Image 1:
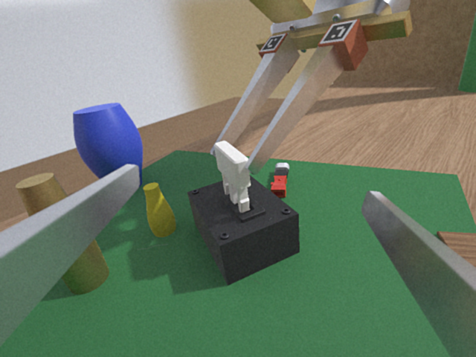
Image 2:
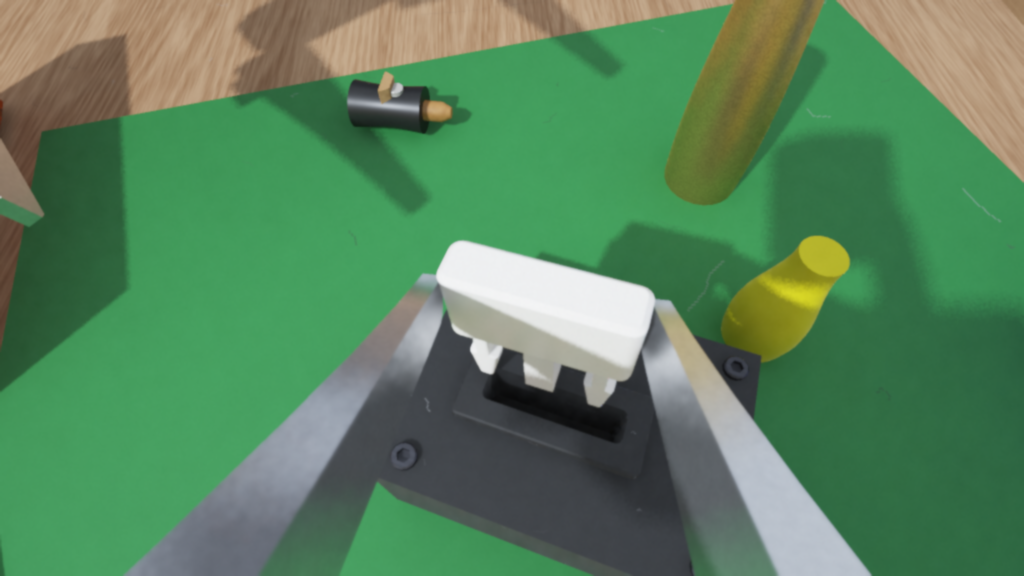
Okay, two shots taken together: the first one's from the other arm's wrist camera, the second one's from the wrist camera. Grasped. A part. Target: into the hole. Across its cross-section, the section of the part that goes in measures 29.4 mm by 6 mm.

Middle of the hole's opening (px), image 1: (240, 200)
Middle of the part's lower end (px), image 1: (236, 200)
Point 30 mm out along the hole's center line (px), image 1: (234, 160)
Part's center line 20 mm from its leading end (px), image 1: (233, 174)
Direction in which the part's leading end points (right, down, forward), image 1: [0.11, 0.86, 0.51]
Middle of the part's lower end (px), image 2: (543, 375)
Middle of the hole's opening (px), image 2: (554, 404)
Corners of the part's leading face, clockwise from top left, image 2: (489, 346), (608, 381), (600, 407), (480, 370)
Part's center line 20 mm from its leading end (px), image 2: (543, 333)
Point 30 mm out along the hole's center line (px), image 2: (568, 346)
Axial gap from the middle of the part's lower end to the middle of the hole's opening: 0.32 cm
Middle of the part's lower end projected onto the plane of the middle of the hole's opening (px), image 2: (542, 381)
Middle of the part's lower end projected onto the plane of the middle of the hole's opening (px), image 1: (237, 205)
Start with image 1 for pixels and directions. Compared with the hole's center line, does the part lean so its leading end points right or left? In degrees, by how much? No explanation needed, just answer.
1° left
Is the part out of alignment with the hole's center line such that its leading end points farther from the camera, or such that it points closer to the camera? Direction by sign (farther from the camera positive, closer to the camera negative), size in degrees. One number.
3
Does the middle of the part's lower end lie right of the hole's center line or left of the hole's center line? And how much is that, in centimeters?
0.25 cm left
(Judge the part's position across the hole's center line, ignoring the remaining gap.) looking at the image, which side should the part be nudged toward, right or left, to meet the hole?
right
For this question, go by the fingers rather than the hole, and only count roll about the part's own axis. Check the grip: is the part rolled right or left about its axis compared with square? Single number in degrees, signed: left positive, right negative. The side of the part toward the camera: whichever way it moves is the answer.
13
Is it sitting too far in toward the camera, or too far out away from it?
Too far in toward the camera
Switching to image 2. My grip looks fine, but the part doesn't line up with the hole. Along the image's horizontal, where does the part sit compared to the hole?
To the left of it.
